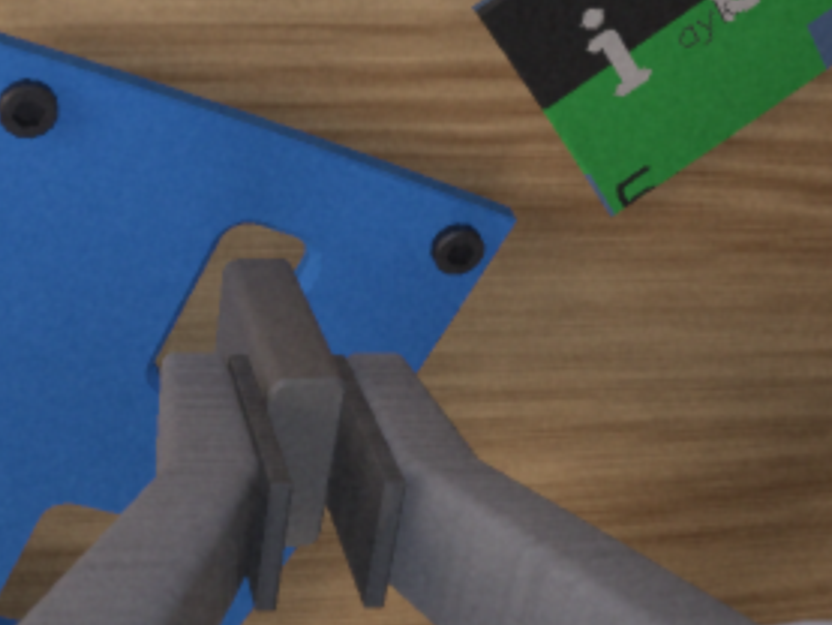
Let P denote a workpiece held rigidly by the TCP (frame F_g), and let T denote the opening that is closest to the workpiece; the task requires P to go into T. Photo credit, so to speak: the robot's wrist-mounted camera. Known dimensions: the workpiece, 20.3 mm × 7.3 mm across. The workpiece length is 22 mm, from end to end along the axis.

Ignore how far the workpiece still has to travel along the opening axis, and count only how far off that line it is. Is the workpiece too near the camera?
Yes

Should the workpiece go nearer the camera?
No

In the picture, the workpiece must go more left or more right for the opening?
More left

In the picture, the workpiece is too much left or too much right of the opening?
Too much right

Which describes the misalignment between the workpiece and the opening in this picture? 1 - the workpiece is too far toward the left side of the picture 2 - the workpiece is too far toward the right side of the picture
2

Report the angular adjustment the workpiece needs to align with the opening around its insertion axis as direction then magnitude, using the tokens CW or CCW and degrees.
CW 20

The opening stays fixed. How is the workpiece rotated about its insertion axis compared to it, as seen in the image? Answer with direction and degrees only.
counterclockwise 20 degrees

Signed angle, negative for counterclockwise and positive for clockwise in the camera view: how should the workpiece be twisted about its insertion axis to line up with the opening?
20°

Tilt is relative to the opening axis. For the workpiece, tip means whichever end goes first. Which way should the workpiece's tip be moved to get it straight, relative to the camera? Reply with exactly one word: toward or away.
toward

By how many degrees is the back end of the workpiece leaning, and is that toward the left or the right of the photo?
4°, toward the right.

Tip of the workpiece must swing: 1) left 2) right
2
